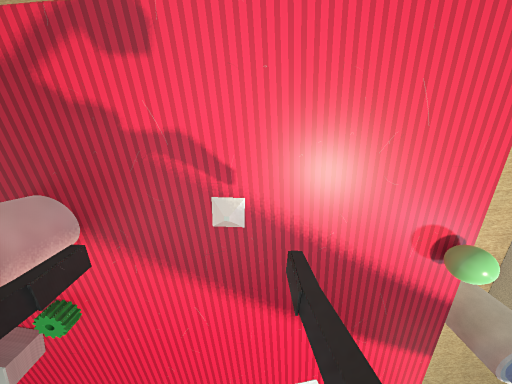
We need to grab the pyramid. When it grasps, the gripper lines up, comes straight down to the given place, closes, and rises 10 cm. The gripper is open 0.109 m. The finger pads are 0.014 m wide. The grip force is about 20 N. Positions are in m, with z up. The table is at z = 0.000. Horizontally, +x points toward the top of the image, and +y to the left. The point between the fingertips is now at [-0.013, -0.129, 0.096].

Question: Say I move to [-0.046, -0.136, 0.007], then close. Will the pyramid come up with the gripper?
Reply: No.

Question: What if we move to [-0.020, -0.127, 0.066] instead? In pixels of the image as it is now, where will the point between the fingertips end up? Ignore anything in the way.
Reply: [200, 239]

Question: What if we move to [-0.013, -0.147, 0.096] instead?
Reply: [220, 258]
